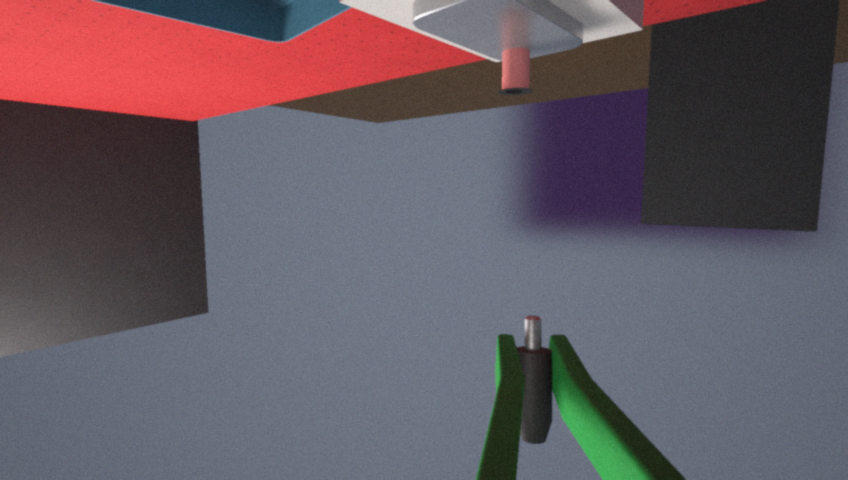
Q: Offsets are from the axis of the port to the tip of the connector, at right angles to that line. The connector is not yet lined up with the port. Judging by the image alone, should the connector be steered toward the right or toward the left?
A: Toward the left
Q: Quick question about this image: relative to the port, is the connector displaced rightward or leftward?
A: It's displaced rightward.
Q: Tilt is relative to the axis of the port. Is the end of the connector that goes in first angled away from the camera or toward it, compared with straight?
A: away
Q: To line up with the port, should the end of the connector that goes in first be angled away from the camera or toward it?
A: toward
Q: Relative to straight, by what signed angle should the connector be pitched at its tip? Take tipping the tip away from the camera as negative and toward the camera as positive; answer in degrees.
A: +8°
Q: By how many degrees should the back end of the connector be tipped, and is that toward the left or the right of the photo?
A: 2°, toward the left.
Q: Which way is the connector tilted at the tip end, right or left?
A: Left
